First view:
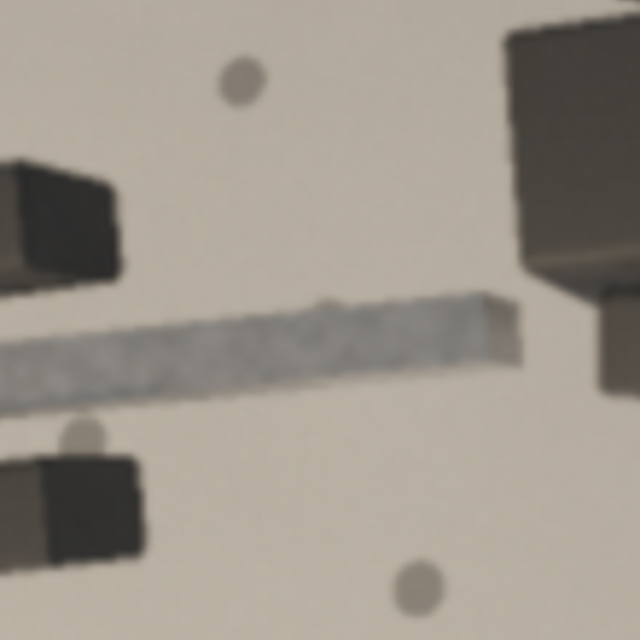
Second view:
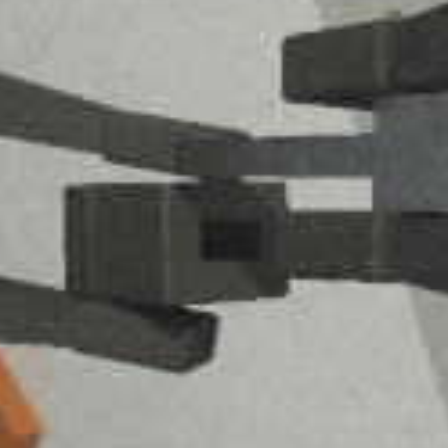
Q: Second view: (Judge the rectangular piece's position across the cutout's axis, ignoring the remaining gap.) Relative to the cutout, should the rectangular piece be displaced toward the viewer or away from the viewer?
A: Away from the viewer
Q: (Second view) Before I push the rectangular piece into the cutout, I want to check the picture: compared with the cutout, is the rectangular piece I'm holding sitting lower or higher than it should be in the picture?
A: higher
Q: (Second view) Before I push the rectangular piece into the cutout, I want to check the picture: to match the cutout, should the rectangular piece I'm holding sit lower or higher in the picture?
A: lower
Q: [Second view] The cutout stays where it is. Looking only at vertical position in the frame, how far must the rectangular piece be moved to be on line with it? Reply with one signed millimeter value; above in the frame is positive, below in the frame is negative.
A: -9 mm
